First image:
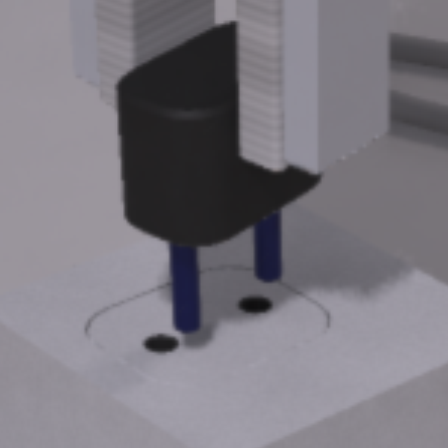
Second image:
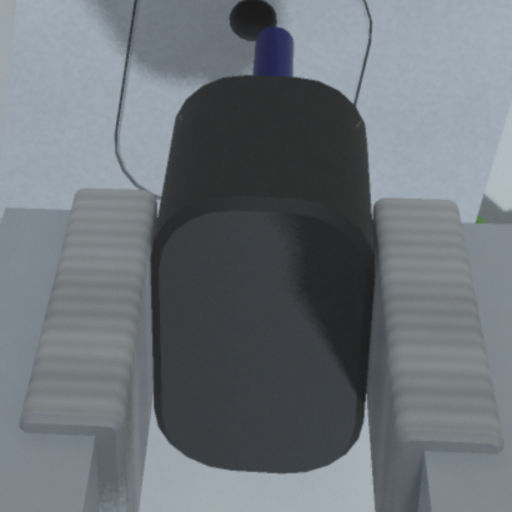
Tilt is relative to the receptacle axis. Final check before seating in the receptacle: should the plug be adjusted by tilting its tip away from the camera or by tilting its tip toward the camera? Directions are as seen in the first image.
It should be adjusted by tilting its tip 2° toward the camera.

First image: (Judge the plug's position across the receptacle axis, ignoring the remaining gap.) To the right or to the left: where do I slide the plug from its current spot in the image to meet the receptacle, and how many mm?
To the left, 3.1 mm

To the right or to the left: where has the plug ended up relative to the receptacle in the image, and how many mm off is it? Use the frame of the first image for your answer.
To the right, 3.1 mm

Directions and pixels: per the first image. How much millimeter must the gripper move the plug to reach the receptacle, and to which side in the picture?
3.1 mm to the left

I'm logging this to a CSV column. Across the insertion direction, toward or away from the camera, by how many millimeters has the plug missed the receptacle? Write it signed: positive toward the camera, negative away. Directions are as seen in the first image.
2.7

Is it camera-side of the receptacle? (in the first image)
Yes.

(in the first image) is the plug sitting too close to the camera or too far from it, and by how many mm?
too close to the camera, 2.7 mm

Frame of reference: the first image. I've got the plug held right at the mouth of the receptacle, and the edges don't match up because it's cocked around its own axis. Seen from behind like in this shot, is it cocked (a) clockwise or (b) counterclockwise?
b

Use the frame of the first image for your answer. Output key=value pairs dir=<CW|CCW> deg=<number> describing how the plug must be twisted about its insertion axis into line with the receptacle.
dir=CW deg=9

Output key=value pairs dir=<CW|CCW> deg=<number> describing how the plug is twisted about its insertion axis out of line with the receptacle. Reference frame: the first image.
dir=CCW deg=9

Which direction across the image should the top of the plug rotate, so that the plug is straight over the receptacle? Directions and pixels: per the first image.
Right

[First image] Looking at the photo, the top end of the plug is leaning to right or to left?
left
